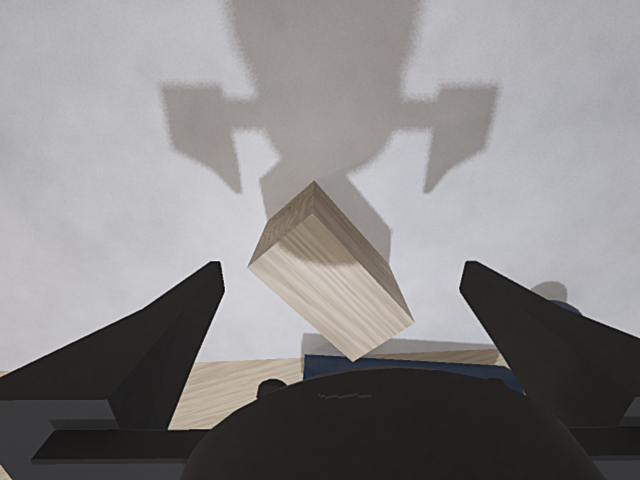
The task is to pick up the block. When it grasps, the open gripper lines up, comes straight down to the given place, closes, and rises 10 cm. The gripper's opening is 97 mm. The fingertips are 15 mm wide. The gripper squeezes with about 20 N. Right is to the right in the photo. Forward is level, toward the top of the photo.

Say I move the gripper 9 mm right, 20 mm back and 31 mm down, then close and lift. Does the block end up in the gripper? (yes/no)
yes
